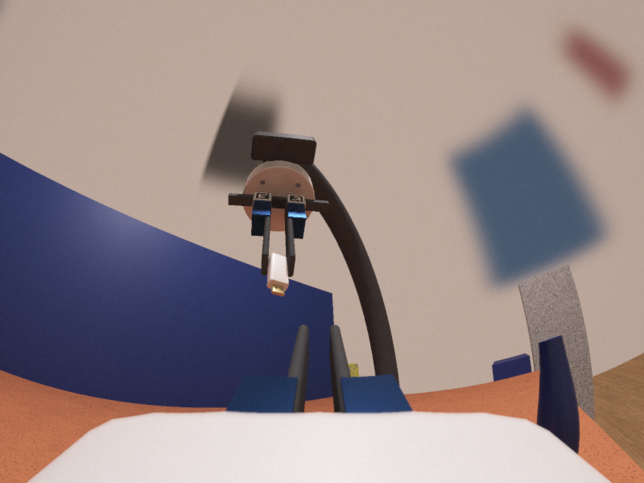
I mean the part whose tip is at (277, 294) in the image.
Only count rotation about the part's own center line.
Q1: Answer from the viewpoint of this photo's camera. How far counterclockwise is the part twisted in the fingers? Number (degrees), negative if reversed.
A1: -17.7
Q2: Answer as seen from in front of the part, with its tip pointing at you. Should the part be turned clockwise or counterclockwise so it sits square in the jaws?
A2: counterclockwise
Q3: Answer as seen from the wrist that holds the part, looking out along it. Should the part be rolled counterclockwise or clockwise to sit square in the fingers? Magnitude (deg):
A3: clockwise, 17.7 deg
